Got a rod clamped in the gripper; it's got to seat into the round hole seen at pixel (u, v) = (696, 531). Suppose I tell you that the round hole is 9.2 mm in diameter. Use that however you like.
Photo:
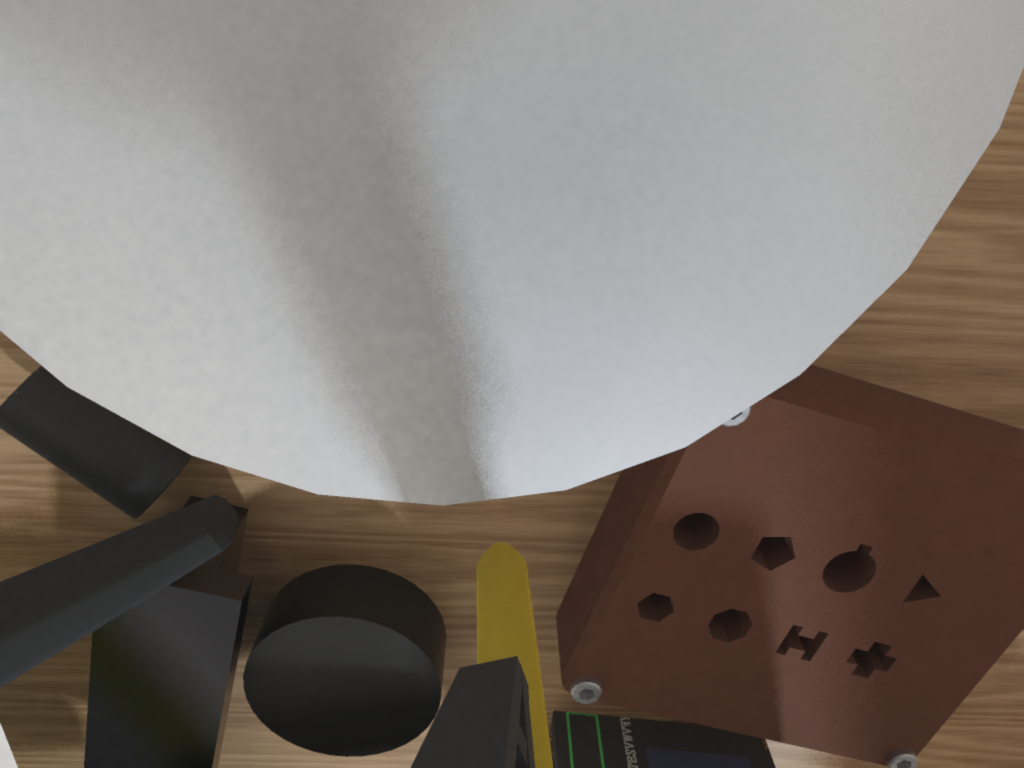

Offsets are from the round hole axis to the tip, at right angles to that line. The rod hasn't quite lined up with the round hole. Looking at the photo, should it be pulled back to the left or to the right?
It should be pulled back to the right.
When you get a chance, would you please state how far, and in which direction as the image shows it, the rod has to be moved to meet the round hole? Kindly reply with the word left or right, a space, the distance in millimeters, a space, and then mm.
right 37.3 mm
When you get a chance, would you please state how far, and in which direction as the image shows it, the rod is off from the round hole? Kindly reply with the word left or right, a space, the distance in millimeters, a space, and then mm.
left 37.3 mm
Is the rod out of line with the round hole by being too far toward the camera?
Yes
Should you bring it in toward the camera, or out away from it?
Out away from it
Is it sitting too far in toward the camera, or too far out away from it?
Too far in toward the camera
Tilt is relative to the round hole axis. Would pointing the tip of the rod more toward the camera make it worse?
No
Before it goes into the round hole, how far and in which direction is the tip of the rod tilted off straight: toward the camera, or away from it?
9.4° away from the camera
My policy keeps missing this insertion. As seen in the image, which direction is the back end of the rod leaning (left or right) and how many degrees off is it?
Right, 4.2 degrees
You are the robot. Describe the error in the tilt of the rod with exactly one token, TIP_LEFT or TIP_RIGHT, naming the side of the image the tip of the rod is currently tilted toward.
TIP_LEFT
